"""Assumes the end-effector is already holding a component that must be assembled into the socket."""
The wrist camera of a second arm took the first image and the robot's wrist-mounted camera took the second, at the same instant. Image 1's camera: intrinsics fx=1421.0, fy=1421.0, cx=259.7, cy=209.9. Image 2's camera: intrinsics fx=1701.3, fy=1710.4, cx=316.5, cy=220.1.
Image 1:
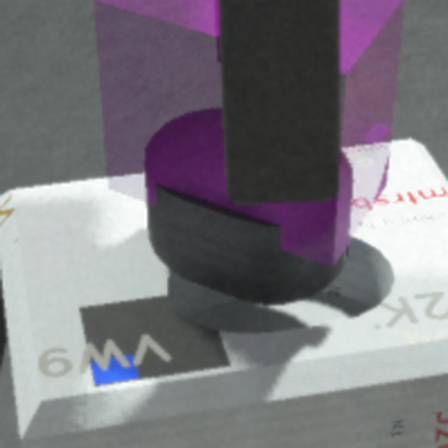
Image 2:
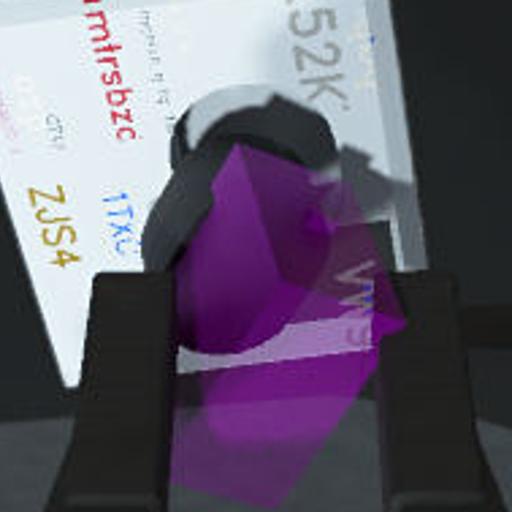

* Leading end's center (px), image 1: (247, 245)
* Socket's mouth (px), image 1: (280, 279)
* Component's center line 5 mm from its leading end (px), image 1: (247, 209)
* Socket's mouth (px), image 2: (257, 177)
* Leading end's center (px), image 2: (223, 212)
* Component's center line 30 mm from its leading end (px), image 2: (278, 399)
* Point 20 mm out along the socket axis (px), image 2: (255, 299)
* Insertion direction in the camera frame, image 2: [-0.02, -0.60, 0.80]
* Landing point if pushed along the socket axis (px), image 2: (223, 201)
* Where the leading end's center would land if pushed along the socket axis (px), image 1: (247, 261)

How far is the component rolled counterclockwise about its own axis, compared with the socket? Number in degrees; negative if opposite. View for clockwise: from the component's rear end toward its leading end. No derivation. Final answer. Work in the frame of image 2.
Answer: -39

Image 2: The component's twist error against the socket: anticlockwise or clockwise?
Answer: The twist error is clockwise.

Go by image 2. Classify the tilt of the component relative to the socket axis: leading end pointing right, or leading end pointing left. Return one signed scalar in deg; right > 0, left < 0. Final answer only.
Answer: -11

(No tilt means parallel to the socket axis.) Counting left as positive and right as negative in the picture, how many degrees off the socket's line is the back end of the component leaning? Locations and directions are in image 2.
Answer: -11°

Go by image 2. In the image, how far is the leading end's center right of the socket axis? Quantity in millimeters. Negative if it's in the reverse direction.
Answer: -3.5

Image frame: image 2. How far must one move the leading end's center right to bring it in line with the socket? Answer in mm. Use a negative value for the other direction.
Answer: 3.5

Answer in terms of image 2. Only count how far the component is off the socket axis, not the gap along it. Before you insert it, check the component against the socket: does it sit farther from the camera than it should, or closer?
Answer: Farther

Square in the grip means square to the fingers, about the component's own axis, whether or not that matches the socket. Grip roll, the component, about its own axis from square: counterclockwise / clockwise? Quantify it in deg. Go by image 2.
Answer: Clockwise, 29°

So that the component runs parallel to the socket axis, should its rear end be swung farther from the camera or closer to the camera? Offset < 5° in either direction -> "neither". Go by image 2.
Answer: neither

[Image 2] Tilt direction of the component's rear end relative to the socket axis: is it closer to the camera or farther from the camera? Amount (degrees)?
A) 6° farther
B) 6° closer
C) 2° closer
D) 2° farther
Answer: C
